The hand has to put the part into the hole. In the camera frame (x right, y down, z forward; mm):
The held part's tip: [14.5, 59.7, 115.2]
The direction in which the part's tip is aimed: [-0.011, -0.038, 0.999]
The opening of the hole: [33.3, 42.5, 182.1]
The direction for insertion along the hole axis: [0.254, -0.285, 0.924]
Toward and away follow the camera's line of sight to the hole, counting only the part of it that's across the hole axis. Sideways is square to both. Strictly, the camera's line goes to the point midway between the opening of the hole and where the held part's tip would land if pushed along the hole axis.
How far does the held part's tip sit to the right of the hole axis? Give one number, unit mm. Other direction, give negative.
-1.0
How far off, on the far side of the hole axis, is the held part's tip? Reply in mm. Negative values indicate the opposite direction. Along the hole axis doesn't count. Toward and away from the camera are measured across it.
-3.2
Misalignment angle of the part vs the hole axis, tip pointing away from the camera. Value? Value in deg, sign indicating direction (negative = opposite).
17
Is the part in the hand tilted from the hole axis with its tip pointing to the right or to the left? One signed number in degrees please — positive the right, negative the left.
-13
